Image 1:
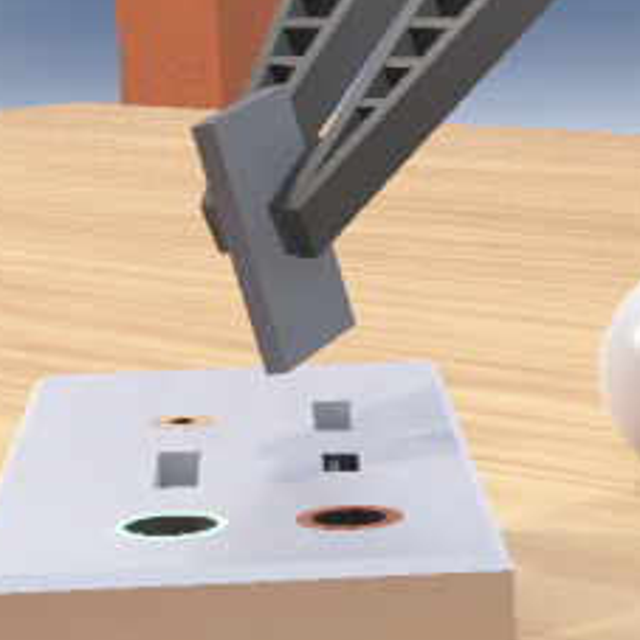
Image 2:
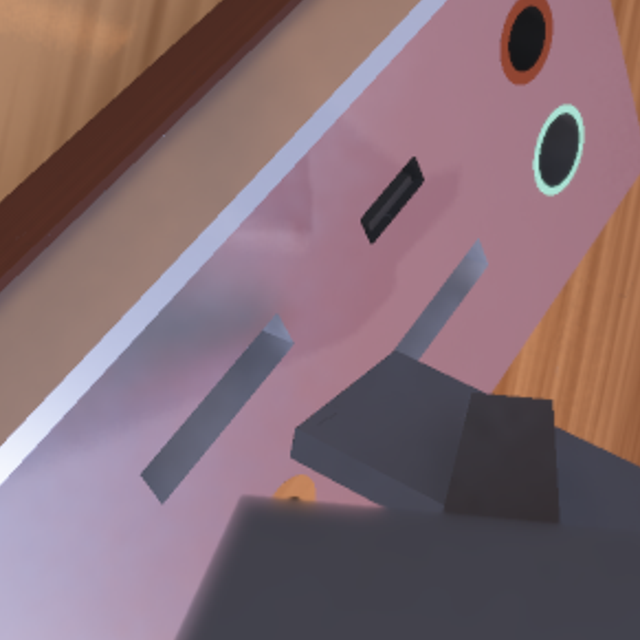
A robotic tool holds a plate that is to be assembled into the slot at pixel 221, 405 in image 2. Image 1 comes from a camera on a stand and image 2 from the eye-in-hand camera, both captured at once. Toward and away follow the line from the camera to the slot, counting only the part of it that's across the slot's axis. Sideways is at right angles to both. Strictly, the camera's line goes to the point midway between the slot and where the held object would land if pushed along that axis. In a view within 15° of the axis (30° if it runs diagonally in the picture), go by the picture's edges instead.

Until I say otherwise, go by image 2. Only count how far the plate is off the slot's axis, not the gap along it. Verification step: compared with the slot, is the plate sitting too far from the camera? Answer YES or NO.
YES
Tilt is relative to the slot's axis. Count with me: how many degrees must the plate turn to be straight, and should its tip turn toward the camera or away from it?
14 degrees, away from the camera.
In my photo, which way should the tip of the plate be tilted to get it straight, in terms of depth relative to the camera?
Away from the camera
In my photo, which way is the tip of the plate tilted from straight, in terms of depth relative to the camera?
Toward the camera
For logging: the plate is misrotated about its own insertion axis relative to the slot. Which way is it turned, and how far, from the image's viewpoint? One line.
clockwise 31 degrees
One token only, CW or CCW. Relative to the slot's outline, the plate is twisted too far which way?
CW
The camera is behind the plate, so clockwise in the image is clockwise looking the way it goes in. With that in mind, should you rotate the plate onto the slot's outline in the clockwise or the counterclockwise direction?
Rotate it in the counterclockwise direction.
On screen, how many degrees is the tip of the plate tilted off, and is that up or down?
2°, up
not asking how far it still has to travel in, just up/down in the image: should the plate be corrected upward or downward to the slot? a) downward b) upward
a
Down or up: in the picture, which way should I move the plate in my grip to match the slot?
down
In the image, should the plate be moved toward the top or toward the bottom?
Bottom
